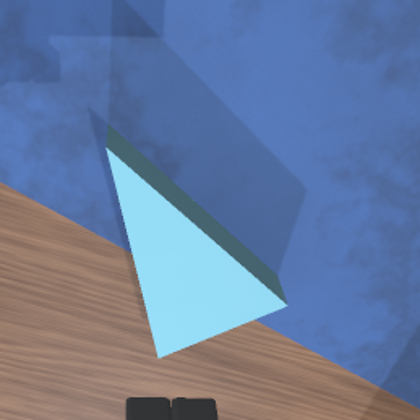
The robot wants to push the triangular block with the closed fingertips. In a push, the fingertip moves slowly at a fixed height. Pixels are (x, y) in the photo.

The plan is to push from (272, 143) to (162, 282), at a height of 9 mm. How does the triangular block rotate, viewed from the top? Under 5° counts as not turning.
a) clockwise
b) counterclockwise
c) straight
b
